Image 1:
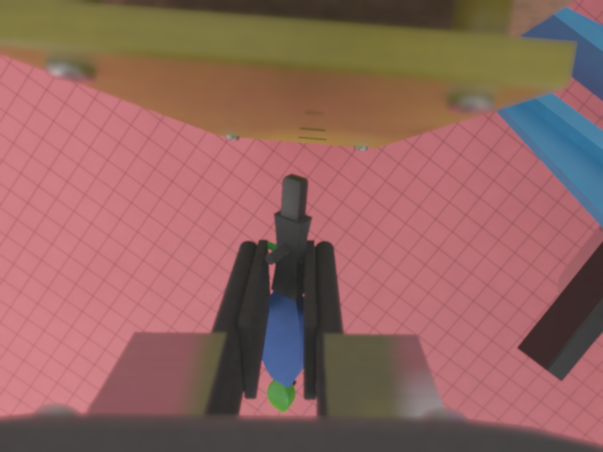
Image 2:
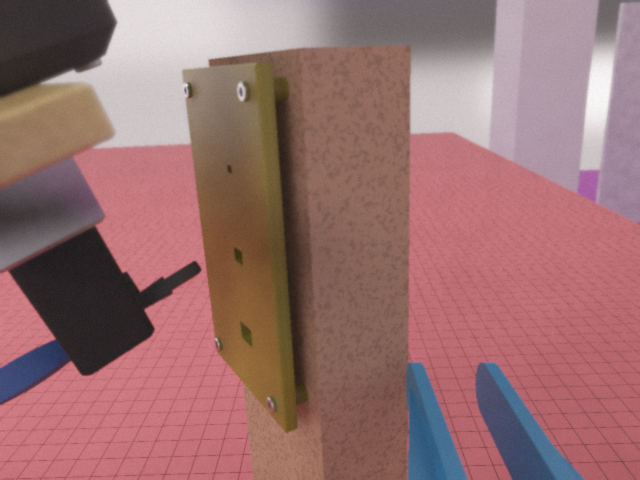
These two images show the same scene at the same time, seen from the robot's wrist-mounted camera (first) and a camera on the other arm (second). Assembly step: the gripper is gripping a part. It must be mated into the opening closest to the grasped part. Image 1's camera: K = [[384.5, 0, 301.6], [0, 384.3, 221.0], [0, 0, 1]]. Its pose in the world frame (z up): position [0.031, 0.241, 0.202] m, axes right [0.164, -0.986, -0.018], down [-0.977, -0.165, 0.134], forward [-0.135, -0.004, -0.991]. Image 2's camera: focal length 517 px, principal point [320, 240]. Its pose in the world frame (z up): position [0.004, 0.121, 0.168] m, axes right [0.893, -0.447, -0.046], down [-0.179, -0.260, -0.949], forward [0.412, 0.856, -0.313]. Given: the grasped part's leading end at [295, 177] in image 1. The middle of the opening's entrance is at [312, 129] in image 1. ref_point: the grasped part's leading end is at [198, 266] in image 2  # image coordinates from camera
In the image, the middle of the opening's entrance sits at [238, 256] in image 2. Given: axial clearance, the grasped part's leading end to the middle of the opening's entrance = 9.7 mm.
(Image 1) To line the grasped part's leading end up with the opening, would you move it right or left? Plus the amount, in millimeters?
right, 2.7 mm
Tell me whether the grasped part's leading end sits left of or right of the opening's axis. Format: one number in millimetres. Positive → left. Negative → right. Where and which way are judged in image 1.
2.7
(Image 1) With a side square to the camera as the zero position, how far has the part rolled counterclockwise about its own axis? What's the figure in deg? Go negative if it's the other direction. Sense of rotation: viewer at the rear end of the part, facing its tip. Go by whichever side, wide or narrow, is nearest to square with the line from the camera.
32.1
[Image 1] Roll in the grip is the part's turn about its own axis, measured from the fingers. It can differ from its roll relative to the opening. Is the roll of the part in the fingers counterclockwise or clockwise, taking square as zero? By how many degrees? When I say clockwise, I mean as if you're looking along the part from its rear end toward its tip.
counterclockwise, 31.7 degrees
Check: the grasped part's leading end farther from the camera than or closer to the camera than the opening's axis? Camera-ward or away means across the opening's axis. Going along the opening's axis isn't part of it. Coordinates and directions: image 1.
farther
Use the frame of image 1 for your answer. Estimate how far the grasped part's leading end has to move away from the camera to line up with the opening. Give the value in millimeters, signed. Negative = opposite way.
-1.3
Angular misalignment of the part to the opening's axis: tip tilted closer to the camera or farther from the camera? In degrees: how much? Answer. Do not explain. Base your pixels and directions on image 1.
closer, 20.4 degrees
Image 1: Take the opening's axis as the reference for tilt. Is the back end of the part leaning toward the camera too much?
No
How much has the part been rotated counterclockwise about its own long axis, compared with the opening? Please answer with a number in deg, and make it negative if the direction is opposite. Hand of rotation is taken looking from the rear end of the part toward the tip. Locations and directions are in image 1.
30.1
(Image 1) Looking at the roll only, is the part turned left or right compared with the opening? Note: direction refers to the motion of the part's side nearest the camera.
left
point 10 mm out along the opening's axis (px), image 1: [308, 180]
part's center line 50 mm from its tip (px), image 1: [284, 352]
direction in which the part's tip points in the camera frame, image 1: [0.07, -0.88, -0.47]
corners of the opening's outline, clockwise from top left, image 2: [233, 246], [241, 251], [243, 265], [235, 260]
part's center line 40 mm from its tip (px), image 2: [45, 361]
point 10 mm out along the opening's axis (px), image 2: [200, 264]
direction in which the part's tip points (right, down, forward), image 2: [0.78, -0.52, 0.34]
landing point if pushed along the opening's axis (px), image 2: [234, 257]
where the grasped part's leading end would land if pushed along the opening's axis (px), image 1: [299, 129]
